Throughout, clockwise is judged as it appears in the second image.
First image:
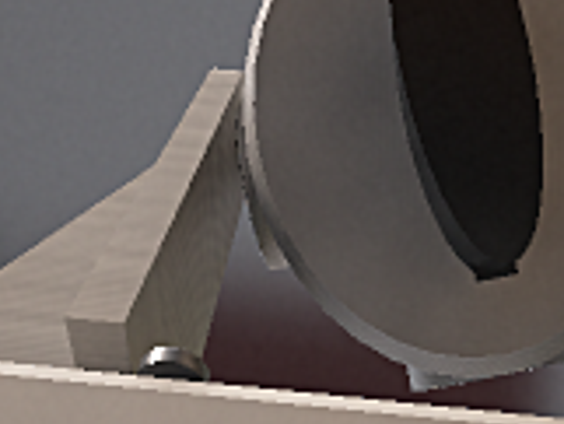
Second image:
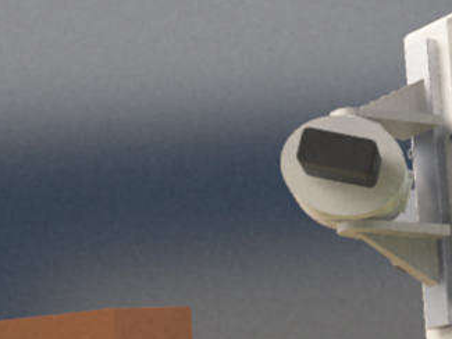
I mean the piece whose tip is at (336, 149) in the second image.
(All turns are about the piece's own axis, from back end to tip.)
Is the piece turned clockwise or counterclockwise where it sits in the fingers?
clockwise
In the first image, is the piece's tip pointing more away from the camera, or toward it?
away
